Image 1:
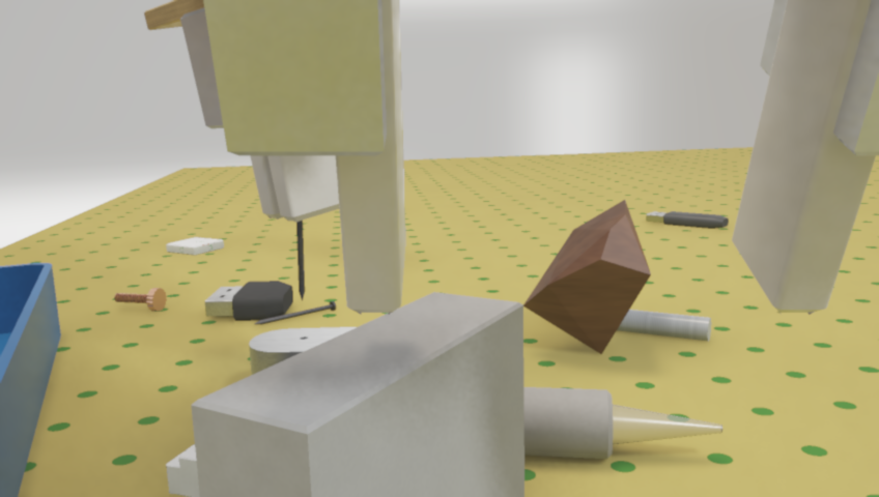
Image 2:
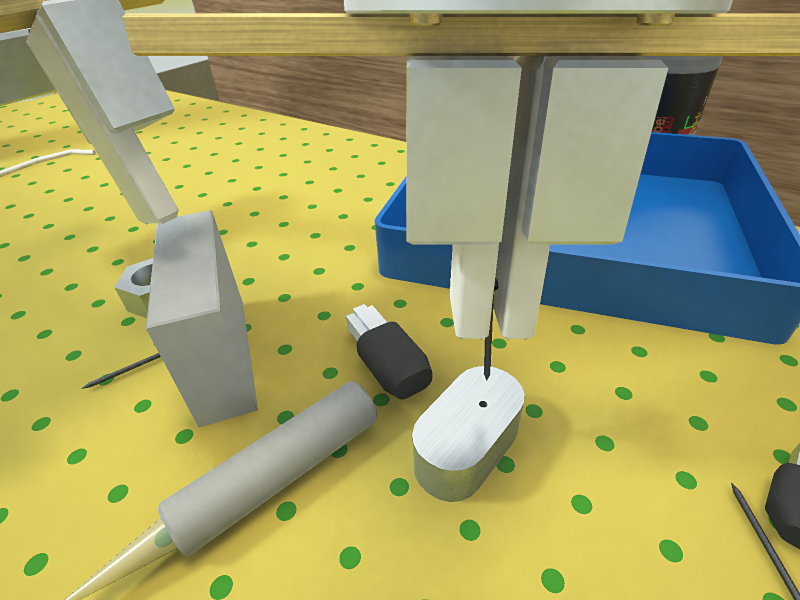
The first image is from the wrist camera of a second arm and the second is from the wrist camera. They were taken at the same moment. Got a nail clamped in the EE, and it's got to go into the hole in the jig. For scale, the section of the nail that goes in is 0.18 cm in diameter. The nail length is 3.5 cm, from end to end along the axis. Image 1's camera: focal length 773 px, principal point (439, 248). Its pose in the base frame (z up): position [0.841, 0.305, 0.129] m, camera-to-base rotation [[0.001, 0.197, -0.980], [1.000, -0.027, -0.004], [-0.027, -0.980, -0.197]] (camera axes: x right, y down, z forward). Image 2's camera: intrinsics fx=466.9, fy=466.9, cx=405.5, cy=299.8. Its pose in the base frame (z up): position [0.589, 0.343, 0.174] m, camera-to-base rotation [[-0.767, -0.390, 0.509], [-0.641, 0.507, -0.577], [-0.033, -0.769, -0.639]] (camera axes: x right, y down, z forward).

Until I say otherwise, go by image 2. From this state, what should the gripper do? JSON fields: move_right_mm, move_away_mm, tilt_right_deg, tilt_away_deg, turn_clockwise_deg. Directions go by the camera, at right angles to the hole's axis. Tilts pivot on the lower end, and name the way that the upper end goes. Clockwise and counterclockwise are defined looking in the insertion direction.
{"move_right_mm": -0.2, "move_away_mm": 0.3, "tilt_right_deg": 3, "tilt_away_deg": 1, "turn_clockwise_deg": 0}
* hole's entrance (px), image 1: (303, 338)
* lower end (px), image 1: (302, 300)
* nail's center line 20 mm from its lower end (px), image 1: (299, 231)
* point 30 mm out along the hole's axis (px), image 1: (297, 234)
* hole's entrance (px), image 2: (483, 404)
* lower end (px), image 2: (486, 380)
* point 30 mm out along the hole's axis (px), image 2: (491, 330)
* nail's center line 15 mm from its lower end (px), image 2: (488, 342)
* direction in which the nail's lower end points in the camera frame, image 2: [0.09, 0.76, 0.64]
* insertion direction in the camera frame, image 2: [0.03, 0.77, 0.64]
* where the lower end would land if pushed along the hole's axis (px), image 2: (483, 405)
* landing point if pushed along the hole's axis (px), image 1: (304, 337)
